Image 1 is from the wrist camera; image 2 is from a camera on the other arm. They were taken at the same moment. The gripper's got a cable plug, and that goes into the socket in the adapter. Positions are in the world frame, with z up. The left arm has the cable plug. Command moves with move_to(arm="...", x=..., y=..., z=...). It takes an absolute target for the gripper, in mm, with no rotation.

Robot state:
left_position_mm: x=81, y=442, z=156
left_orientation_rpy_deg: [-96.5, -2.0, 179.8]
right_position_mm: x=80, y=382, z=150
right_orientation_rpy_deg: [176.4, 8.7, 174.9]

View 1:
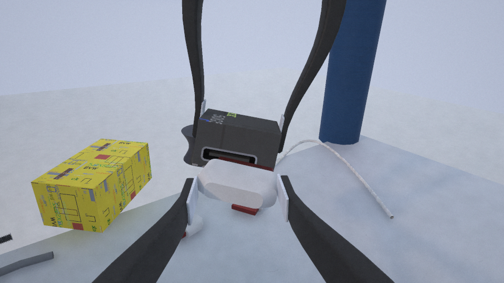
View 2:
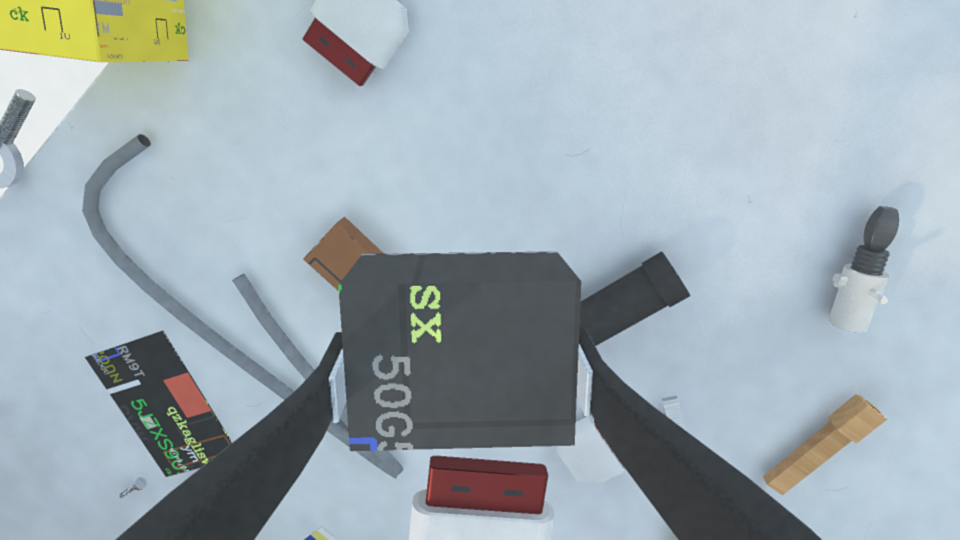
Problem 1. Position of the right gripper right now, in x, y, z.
x=80, y=382, z=150
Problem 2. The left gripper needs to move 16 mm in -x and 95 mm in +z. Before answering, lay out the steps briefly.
Now at x=81, y=442, z=156
Move by x=-16, y=0, z=95
x: 81 - 16 = 65
y: 442 + 0 = 442
z: 156 + 95 = 251
=> move_to(arm="left", x=65, y=442, z=251)
